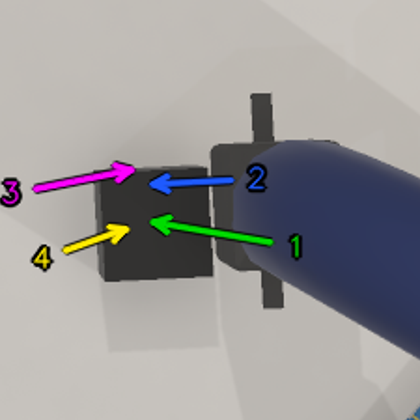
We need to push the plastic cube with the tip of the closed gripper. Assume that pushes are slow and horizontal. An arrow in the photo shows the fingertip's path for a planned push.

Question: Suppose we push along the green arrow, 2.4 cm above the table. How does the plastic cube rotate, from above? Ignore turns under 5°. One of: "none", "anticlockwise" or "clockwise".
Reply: none
